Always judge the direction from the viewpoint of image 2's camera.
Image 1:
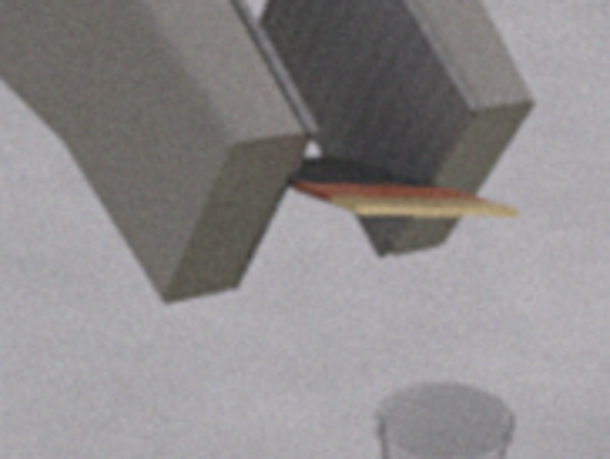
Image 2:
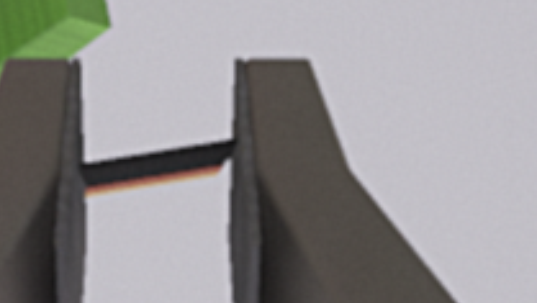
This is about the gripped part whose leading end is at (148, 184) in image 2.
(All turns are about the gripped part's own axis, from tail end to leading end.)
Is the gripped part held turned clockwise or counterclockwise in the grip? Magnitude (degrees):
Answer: 10° counterclockwise
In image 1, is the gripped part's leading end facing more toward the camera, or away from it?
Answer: Toward
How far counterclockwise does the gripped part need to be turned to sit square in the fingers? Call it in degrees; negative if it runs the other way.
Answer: -10
